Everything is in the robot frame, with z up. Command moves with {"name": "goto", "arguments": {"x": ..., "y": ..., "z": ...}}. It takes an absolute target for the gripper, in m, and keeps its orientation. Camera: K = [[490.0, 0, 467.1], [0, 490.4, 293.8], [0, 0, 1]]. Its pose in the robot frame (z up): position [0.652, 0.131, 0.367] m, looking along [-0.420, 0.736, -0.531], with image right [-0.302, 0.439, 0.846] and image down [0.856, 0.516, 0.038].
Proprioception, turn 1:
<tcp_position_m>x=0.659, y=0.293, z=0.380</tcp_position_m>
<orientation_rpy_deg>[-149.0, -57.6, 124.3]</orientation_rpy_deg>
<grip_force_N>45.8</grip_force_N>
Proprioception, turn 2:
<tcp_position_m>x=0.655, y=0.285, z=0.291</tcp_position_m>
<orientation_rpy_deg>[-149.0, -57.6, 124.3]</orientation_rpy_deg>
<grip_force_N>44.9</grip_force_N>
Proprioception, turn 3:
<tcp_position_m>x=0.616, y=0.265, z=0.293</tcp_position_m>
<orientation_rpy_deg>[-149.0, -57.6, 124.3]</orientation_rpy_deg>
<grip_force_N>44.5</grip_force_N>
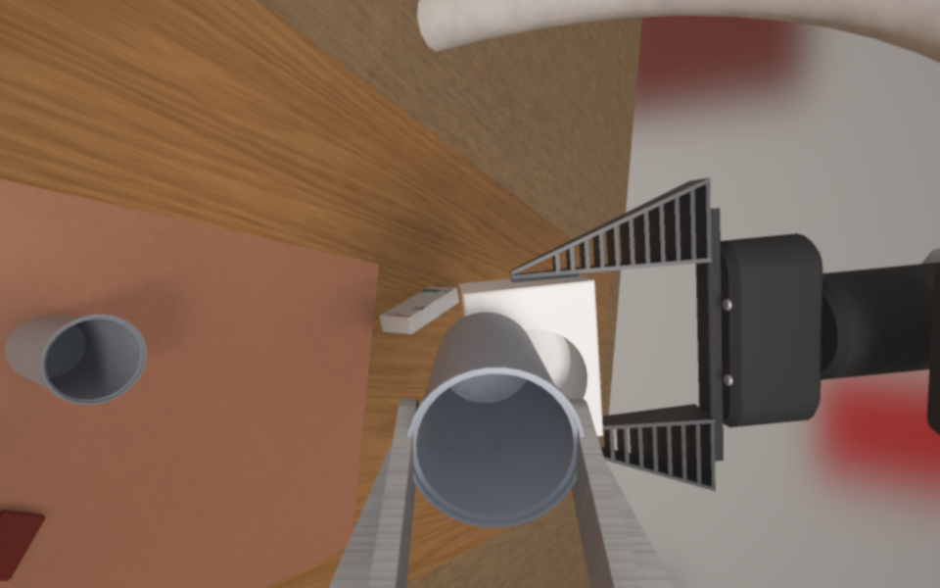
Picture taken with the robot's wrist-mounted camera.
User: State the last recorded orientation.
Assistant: [-149.0, -57.6, 124.3]
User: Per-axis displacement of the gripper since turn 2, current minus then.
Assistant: x=-0.039, y=-0.020, z=0.002
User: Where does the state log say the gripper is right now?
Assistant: x=0.616, y=0.265, z=0.293
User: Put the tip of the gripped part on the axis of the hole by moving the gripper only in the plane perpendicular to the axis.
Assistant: {"name": "goto", "arguments": {"x": 0.618, "y": 0.282, "z": 0.310}}
